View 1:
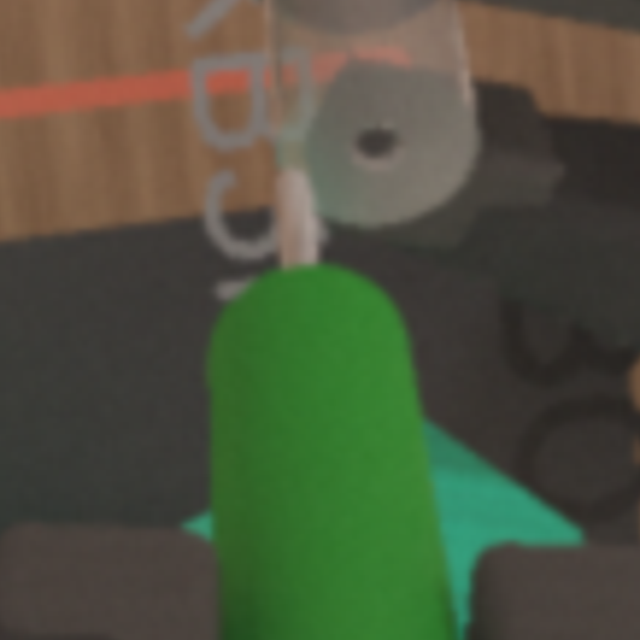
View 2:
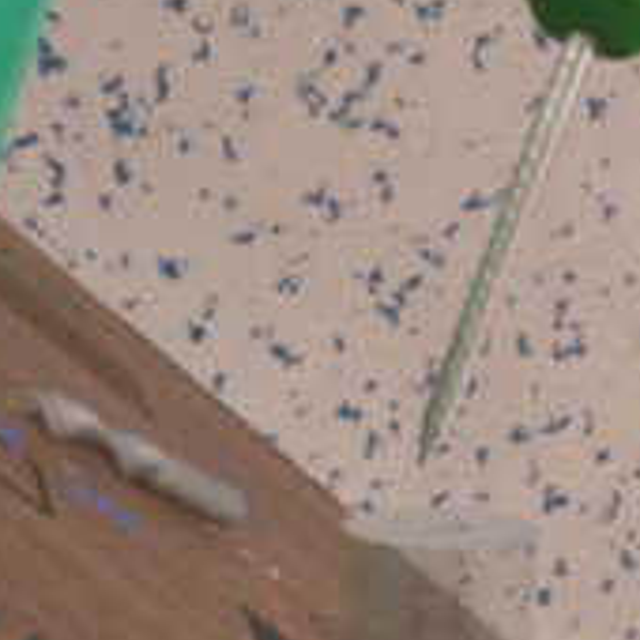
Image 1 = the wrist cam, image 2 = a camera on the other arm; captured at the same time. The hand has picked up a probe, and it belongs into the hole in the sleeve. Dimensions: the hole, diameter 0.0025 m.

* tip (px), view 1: (290, 169)
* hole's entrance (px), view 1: (376, 147)
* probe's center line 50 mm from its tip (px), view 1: (324, 518)
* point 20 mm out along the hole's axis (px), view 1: (402, 366)
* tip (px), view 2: (419, 467)
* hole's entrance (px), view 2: (442, 527)
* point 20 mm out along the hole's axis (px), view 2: (459, 199)
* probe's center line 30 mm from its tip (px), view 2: (590, 18)
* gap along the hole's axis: 3 mm
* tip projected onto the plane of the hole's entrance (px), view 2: (417, 509)
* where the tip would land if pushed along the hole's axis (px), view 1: (287, 140)
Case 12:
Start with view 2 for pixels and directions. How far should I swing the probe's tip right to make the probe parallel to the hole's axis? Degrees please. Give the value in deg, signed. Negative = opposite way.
18
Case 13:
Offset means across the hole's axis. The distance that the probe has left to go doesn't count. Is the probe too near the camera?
No
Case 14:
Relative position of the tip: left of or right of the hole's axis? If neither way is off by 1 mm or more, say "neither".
left
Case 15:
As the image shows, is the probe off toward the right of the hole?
No
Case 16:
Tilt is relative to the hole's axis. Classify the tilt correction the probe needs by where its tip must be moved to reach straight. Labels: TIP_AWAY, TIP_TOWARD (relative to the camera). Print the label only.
TIP_AWAY
